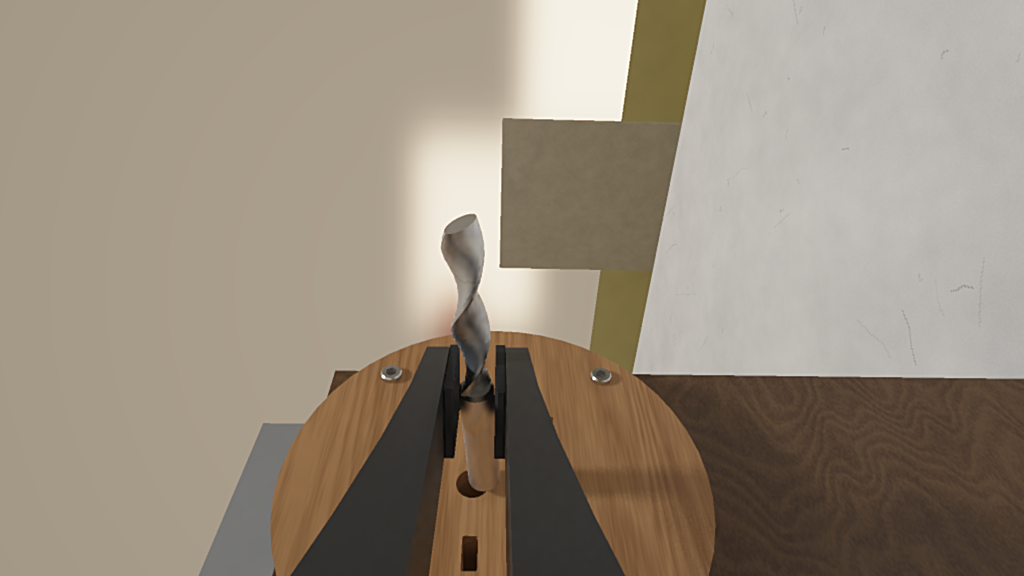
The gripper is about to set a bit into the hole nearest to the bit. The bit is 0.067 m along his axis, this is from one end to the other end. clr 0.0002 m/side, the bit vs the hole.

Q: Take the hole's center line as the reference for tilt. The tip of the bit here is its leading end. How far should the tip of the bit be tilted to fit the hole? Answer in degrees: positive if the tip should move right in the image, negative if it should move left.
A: -3°
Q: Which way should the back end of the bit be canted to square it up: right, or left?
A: It should be canted right.
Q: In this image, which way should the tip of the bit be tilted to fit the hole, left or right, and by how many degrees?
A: Left, 3 degrees
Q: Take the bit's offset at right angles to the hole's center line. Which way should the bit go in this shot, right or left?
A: It should go left.
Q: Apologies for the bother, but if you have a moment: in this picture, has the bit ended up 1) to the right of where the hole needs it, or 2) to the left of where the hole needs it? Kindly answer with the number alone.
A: 1
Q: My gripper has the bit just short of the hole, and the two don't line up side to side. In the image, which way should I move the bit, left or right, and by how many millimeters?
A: Left, 3 mm
